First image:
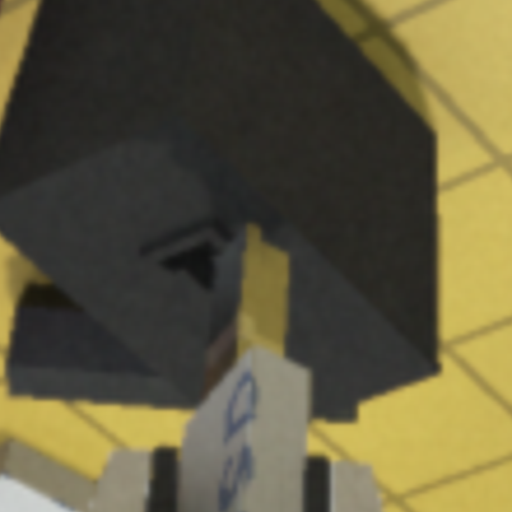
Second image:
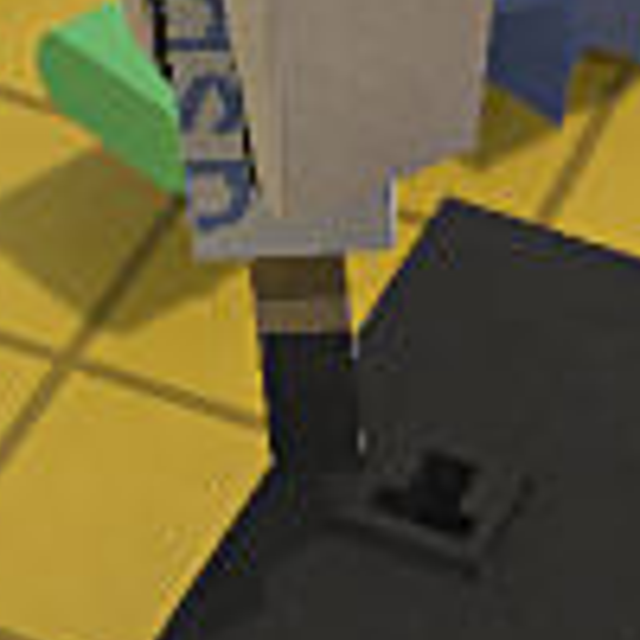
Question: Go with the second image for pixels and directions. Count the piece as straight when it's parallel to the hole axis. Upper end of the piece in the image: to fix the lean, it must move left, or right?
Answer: right
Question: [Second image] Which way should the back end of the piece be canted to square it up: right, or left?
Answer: It should be canted right.
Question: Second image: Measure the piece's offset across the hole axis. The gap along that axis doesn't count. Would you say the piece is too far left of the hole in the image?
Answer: Yes
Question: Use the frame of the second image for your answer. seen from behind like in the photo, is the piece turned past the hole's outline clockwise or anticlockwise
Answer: anticlockwise
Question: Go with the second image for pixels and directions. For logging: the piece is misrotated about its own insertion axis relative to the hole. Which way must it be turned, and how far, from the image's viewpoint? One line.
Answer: clockwise 23 degrees
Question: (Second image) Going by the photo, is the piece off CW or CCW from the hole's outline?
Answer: It's off 23° CCW.
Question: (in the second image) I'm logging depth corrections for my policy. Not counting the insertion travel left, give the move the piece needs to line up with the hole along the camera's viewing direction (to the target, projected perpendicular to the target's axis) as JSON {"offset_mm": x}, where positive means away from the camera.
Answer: {"offset_mm": -1.8}
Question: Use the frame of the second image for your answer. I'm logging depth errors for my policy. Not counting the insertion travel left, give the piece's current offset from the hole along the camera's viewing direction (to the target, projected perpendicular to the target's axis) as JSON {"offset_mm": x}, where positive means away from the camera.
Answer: {"offset_mm": 1.8}
